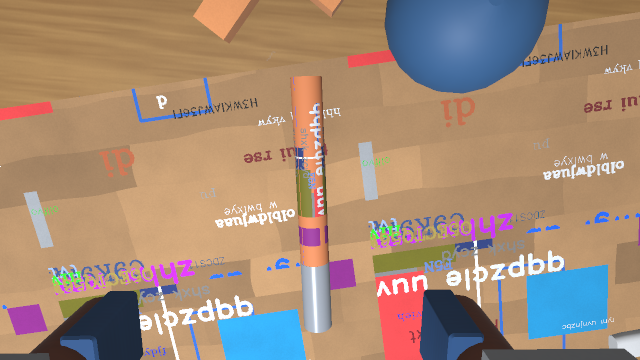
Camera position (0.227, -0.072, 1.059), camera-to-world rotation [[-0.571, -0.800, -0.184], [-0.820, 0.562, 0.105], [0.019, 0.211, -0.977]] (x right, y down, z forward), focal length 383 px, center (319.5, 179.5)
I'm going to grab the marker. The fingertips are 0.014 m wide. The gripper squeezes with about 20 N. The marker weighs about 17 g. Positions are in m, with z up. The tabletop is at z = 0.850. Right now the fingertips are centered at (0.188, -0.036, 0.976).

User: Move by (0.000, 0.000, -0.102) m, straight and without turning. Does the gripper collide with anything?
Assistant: No

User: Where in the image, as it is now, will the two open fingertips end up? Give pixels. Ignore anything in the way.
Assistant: (230, 205) and (364, 205)

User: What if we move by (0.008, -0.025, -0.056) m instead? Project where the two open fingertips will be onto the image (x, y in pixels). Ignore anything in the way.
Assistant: (245, 185) and (425, 185)

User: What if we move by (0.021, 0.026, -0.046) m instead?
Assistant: (101, 242) and (291, 241)

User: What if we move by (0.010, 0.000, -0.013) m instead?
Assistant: (138, 268) and (388, 267)

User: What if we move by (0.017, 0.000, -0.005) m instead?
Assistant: (104, 260) and (379, 259)

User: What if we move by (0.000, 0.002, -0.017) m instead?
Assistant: (162, 292) and (398, 291)

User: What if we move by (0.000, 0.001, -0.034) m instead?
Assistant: (184, 265) and (389, 264)
